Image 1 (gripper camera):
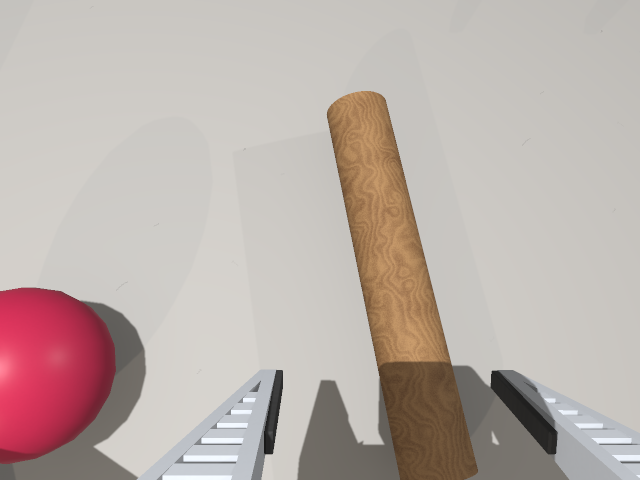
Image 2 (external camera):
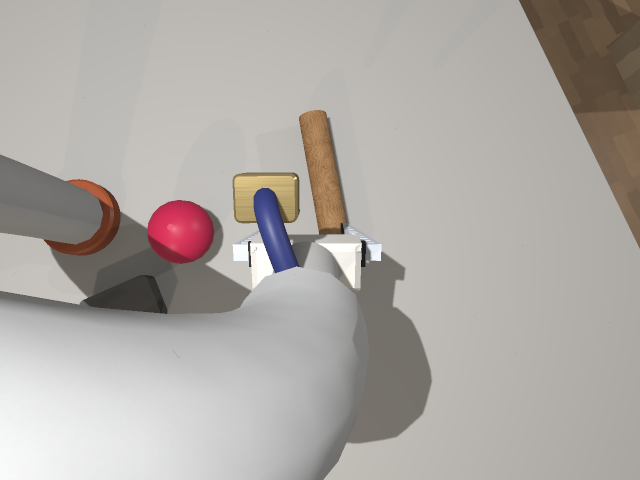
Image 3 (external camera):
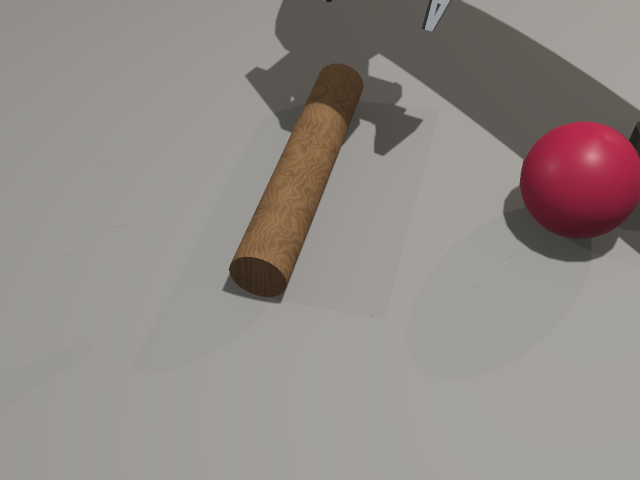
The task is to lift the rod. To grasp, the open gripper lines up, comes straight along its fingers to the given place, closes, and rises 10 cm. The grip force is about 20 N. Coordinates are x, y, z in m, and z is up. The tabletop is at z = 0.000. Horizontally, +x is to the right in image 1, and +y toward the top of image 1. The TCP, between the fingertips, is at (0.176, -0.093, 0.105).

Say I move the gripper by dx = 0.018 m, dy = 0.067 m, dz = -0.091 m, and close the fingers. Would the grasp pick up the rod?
Yes.

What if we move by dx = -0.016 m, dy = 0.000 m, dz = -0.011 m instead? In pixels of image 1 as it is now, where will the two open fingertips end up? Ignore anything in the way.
(233, 378) and (426, 379)

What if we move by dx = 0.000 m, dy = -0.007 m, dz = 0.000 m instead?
(282, 402) and (492, 402)

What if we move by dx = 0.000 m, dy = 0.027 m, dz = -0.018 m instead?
(288, 296) and (461, 297)

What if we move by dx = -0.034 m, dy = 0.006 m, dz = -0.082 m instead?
(221, 367) and (351, 367)
